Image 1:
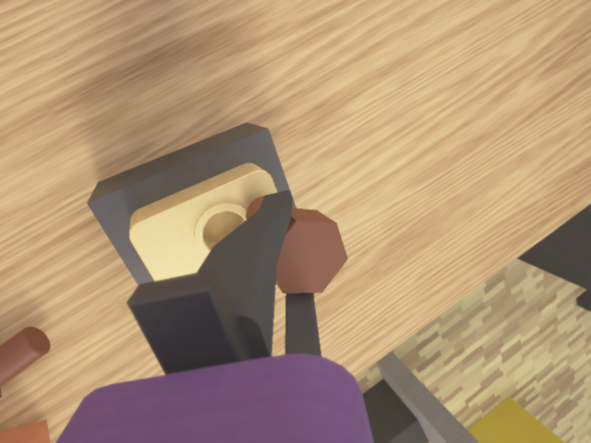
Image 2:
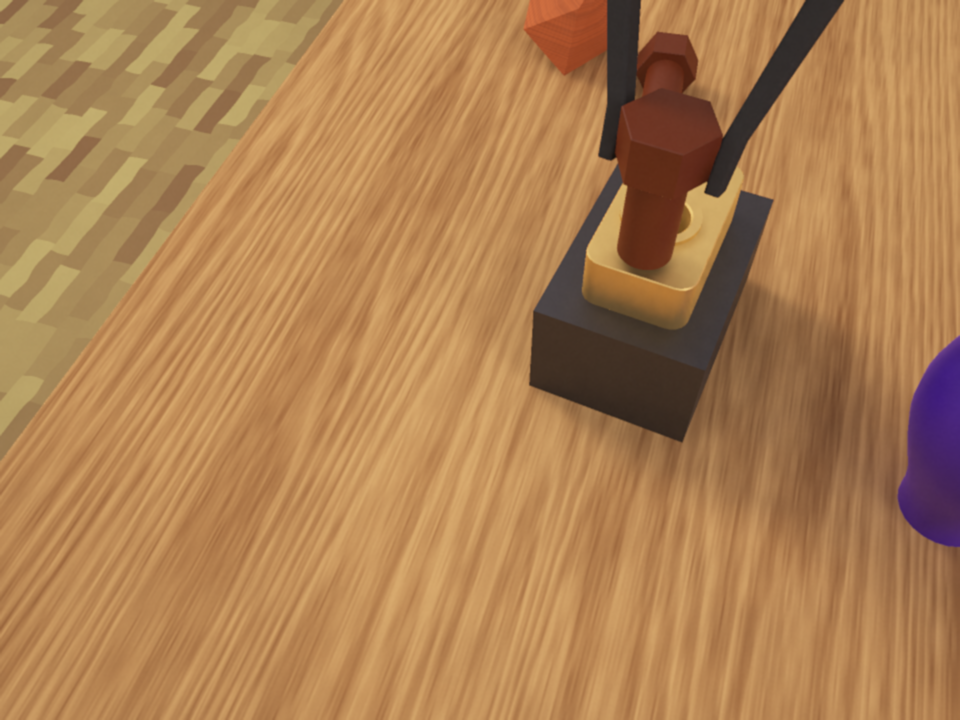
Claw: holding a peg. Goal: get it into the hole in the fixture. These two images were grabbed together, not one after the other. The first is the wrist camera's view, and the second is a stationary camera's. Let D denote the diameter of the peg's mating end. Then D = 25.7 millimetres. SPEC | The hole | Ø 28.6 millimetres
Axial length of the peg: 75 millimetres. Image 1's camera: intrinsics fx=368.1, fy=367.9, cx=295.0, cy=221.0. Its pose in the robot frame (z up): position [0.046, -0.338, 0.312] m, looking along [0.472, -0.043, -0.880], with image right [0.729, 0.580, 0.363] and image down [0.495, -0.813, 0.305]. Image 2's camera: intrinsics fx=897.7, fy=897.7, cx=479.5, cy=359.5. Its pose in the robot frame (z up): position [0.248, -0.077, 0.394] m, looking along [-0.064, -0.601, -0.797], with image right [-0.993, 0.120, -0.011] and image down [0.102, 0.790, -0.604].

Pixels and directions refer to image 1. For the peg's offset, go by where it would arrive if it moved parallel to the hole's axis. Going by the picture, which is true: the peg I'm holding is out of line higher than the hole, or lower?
higher
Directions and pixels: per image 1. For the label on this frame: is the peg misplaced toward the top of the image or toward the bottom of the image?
Top
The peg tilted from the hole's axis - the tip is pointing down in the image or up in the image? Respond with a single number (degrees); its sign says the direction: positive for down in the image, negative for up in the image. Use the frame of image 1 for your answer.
1
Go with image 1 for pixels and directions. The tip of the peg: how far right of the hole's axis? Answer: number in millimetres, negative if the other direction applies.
25.5
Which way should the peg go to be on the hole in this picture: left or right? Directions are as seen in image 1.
left
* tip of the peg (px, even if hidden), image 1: (264, 214)
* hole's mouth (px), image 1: (226, 233)
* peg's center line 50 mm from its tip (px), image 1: (291, 240)
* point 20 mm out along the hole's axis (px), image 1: (233, 244)
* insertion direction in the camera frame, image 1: [-0.36, -0.31, 0.88]
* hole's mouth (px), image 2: (661, 213)
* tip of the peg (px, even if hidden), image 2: (644, 251)
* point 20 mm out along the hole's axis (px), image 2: (667, 182)
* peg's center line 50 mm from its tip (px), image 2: (661, 167)
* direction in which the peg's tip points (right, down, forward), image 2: [0.00, 0.60, 0.80]
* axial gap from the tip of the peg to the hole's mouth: 0.3 mm
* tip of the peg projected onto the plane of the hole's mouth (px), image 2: (644, 251)
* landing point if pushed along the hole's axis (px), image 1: (264, 214)
